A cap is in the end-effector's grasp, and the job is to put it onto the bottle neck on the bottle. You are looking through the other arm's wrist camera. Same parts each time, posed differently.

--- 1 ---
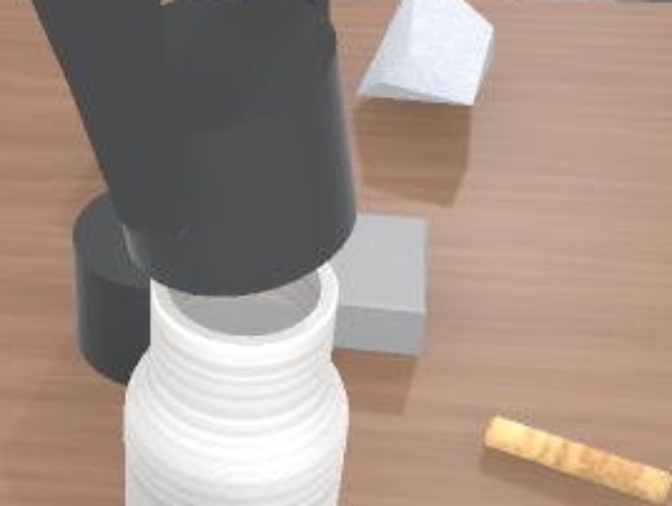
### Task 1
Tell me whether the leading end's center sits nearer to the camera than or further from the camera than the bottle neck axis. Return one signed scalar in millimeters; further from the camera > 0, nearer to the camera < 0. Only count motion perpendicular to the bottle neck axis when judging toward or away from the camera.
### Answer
2.3

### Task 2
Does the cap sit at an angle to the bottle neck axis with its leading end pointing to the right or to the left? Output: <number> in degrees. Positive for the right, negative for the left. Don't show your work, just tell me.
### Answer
11.0

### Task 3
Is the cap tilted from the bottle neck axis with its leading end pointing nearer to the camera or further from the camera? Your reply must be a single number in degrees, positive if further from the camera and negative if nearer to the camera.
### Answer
0.0

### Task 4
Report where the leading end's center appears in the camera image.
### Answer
(240, 220)

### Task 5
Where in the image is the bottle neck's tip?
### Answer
(244, 282)

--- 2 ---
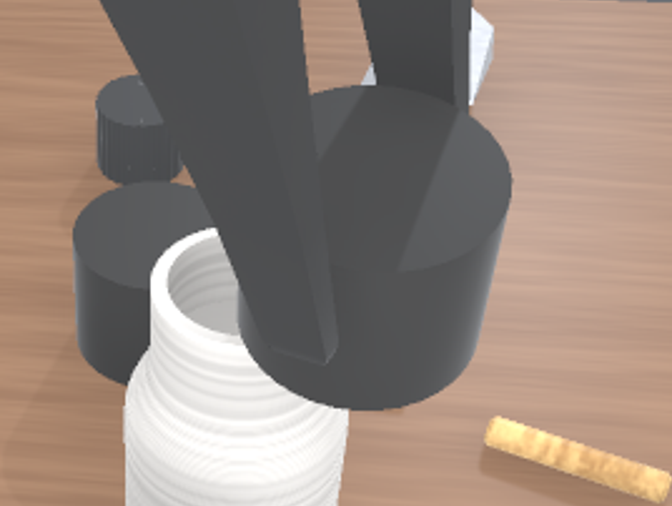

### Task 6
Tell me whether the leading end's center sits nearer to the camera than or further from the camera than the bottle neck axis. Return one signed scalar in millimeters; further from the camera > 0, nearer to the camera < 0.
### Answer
-6.7

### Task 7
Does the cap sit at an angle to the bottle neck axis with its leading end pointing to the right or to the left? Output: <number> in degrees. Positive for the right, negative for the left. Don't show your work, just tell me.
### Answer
0.6

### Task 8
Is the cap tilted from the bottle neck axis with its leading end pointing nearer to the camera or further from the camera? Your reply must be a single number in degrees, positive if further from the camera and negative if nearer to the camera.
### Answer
6.7

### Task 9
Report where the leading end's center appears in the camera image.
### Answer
(356, 316)

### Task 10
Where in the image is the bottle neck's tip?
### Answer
(244, 282)

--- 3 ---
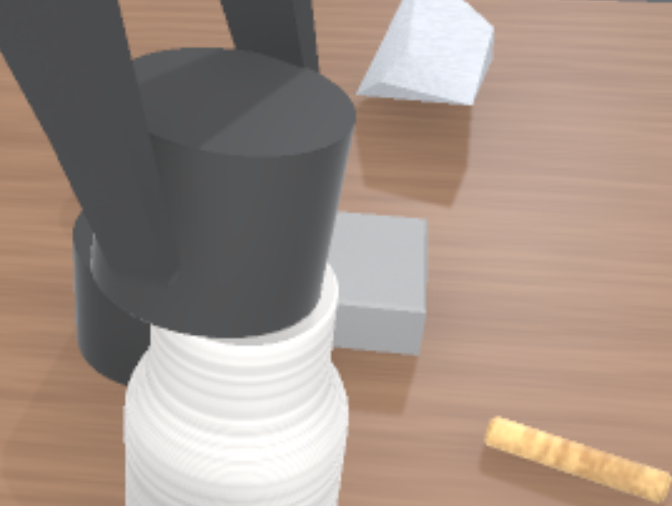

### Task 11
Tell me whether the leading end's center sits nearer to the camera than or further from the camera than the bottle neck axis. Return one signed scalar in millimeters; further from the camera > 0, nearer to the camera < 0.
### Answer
-1.9

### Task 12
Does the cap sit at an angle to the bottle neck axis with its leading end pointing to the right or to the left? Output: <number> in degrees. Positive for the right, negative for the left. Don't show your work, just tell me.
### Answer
-5.2

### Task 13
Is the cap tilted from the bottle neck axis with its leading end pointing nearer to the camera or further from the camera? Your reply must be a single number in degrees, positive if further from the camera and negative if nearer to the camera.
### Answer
-10.3

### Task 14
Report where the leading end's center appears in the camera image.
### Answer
(205, 274)

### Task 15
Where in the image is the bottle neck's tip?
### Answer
(244, 282)

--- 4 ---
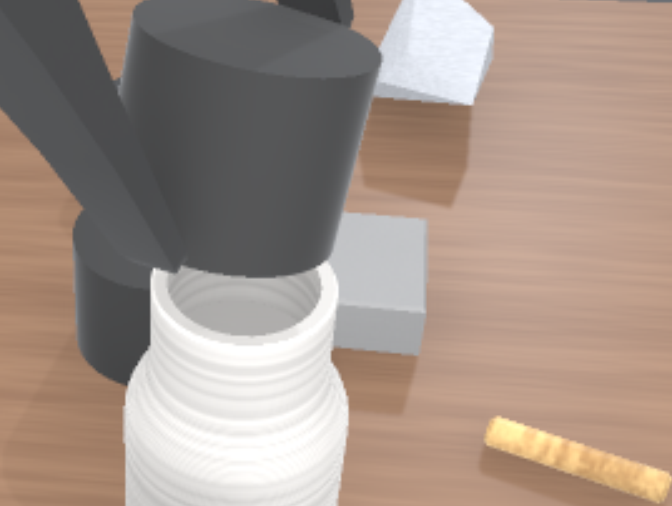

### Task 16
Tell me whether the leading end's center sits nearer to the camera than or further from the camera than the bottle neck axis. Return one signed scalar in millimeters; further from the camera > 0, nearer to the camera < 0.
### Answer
-1.4

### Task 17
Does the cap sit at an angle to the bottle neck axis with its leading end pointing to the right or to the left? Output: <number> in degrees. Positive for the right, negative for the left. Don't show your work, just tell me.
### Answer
-8.6

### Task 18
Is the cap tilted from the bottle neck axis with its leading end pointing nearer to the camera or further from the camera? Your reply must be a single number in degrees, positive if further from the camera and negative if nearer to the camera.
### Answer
-16.4

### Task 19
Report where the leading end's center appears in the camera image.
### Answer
(215, 223)

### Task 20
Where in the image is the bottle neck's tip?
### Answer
(244, 282)

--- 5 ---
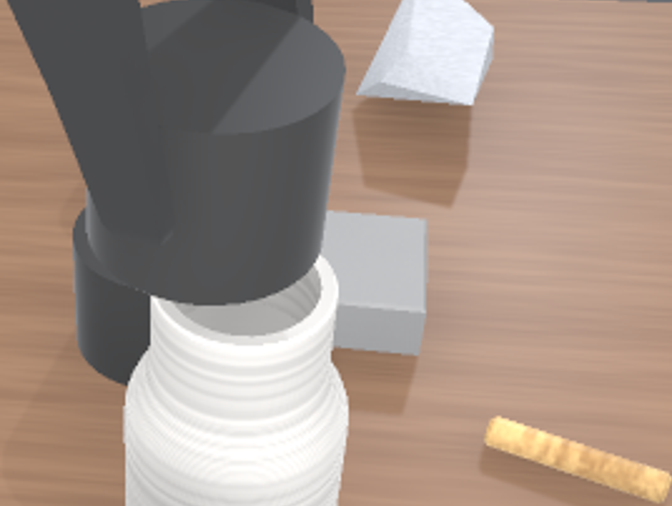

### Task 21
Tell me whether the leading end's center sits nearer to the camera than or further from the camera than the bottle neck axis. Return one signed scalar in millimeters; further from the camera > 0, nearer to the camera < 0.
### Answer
-0.7

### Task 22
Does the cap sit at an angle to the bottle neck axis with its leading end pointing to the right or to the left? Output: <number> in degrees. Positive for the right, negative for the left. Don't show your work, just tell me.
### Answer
-1.3

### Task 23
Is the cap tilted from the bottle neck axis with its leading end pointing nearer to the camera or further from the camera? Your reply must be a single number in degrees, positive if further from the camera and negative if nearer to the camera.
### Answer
-2.2

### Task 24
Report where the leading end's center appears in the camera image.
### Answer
(204, 230)

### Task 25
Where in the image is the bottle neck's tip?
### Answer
(244, 282)

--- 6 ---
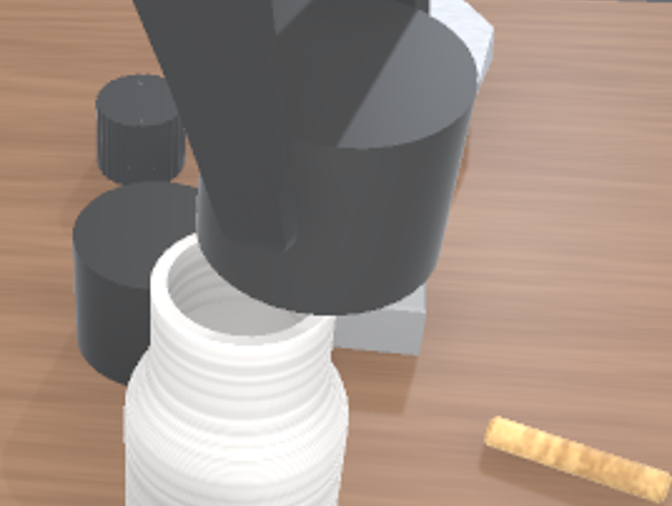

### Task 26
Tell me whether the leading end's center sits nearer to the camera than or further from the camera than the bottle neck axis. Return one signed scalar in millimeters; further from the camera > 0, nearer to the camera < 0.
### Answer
-3.3

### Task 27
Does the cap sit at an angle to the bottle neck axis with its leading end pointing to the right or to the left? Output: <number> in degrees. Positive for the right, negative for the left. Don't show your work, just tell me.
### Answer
-1.7

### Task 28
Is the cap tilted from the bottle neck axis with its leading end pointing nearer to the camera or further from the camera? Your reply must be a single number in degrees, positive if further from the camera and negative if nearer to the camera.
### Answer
1.5

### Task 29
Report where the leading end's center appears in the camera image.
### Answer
(316, 232)

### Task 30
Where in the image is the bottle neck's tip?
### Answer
(244, 282)

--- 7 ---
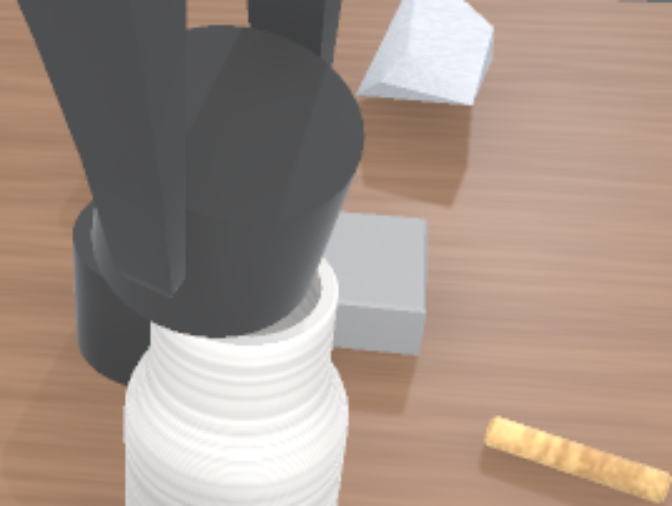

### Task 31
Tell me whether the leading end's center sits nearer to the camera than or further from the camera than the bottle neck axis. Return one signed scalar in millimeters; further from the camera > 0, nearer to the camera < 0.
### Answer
2.5

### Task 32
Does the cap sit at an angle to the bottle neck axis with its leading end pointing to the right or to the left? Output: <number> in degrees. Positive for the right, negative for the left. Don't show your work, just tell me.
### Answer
-7.9

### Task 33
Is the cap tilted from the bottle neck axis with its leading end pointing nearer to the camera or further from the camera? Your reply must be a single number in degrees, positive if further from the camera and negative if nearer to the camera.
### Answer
13.5

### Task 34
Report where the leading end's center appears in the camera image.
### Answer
(204, 242)

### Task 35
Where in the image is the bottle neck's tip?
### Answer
(244, 282)

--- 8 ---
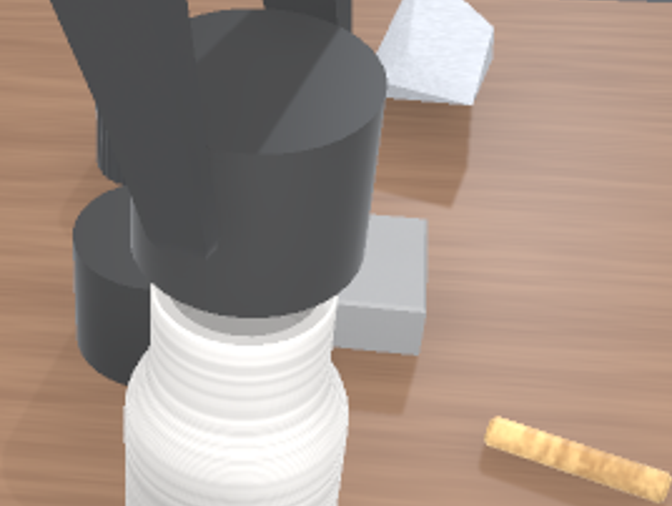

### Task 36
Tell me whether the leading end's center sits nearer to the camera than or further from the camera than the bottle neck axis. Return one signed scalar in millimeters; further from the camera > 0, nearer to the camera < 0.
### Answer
0.0

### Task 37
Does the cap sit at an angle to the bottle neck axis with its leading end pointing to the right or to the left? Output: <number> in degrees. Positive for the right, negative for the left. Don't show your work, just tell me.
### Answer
0.0

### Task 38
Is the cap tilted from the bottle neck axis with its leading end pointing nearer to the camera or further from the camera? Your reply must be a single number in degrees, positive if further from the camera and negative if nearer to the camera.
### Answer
0.0

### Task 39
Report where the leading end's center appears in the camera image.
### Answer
(246, 240)

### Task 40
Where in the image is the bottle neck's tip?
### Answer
(244, 282)
